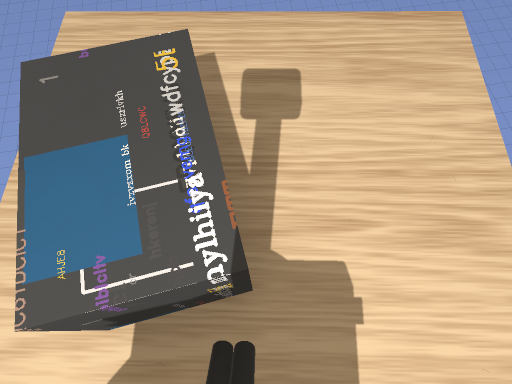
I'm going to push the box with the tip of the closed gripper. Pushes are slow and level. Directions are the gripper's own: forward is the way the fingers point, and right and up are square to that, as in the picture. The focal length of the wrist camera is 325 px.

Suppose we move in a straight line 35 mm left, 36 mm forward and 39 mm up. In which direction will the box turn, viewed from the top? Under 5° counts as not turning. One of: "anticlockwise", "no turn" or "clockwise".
no turn

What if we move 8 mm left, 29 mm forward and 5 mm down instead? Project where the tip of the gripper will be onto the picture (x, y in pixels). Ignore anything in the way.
(222, 308)
